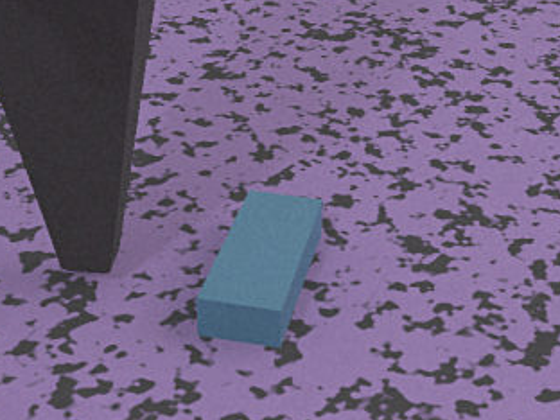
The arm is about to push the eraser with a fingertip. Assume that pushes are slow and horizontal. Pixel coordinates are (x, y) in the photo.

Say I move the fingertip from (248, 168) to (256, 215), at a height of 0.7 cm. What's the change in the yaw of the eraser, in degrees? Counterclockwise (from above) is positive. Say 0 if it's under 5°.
0
